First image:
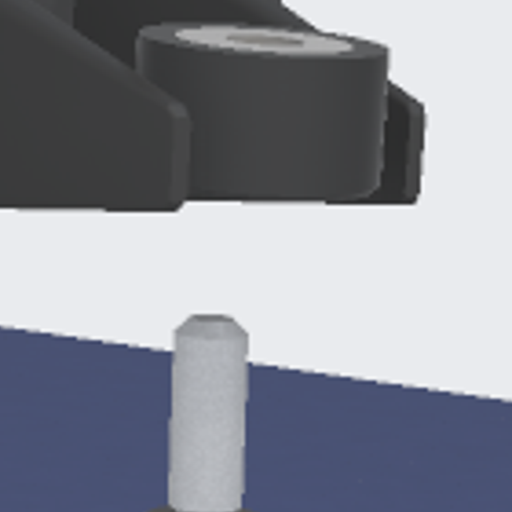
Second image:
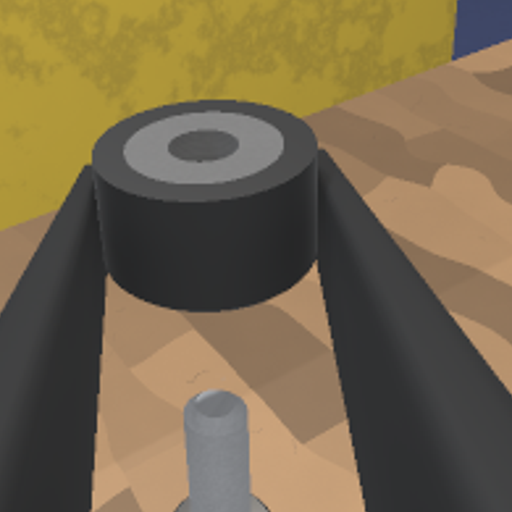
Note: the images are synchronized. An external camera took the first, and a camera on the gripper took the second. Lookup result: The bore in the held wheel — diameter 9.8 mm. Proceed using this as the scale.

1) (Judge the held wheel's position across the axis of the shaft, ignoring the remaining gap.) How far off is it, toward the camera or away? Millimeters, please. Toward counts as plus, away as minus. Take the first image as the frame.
+9.5 mm
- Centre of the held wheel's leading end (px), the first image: (255, 180)
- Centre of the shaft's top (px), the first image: (211, 318)
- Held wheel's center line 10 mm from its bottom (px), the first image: (261, 99)
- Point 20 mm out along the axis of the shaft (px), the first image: (217, 162)
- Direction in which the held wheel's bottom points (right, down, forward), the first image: [-0.08, 0.96, 0.27]
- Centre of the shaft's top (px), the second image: (215, 403)
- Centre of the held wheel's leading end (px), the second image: (210, 252)
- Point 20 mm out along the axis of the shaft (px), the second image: (209, 293)
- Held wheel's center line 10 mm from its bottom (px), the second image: (206, 192)
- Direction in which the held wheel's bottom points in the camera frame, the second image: [0.08, 0.87, 0.48]
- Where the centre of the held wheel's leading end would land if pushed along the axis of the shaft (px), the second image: (215, 354)
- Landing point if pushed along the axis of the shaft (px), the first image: (249, 334)
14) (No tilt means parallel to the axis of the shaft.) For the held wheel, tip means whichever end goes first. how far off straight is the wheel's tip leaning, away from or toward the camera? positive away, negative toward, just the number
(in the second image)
-2°
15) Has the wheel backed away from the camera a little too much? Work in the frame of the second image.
Yes
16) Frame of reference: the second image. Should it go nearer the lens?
Yes
